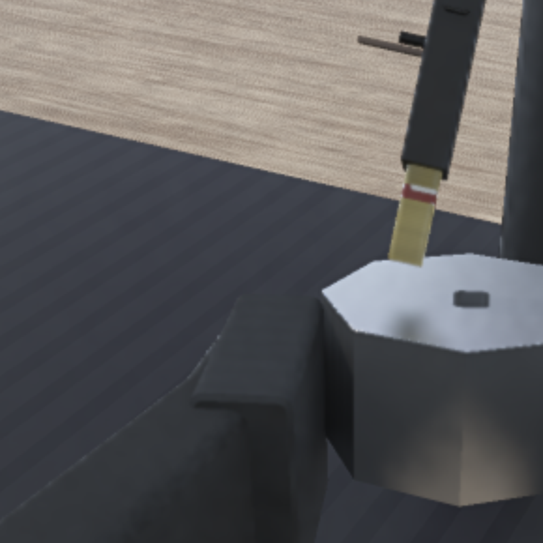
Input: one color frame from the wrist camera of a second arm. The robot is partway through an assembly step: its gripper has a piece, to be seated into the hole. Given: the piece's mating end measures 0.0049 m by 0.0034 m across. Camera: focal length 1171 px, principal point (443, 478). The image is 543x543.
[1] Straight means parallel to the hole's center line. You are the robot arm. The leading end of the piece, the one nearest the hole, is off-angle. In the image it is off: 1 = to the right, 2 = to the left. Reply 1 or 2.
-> 2
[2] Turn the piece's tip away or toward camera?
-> away
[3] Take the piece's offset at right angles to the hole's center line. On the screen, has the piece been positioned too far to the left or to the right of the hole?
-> It has been positioned too far to the left.
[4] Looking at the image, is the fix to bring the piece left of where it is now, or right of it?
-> The fix is to bring it right.
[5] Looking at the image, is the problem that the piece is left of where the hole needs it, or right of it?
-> It's left of it.
